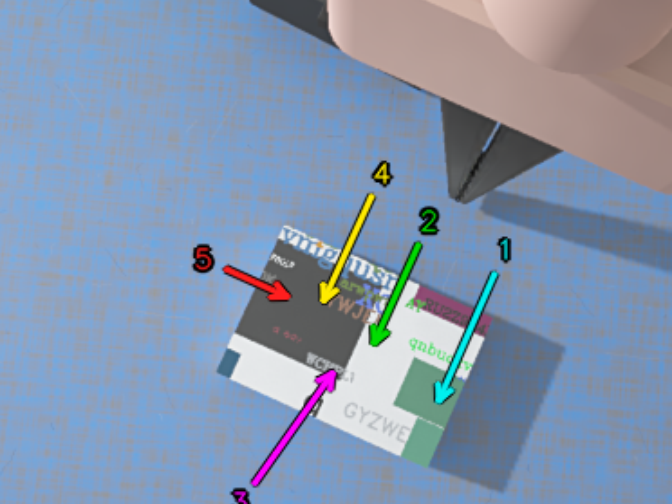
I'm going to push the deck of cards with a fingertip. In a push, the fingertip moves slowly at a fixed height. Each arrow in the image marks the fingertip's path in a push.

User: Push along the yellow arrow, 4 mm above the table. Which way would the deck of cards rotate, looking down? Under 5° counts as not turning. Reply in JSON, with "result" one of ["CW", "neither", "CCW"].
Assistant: {"result": "CCW"}
